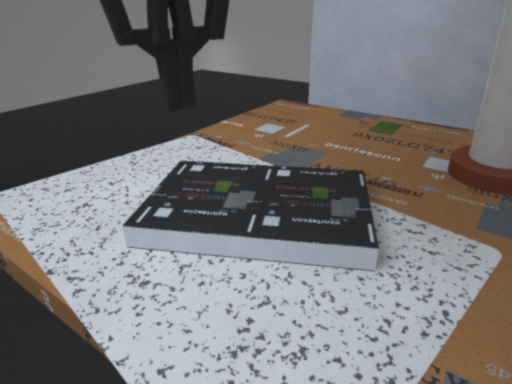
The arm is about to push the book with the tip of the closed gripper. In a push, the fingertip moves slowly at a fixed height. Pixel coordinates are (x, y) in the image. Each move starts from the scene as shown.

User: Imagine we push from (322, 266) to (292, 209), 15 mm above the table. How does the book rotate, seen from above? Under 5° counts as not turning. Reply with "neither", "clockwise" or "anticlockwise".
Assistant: anticlockwise

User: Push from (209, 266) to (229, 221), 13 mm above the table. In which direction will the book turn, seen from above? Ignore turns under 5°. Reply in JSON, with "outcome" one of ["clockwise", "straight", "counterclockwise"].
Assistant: {"outcome": "clockwise"}

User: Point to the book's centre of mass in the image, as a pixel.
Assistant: (258, 204)

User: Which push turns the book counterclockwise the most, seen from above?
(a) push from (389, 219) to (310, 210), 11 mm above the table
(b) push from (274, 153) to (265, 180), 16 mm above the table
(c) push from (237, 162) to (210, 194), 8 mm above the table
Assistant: (c)

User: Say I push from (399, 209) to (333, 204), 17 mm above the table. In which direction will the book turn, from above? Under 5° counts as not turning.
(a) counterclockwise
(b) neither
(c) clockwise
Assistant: b

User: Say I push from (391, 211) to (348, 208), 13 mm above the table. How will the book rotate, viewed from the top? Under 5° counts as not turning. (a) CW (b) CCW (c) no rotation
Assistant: c
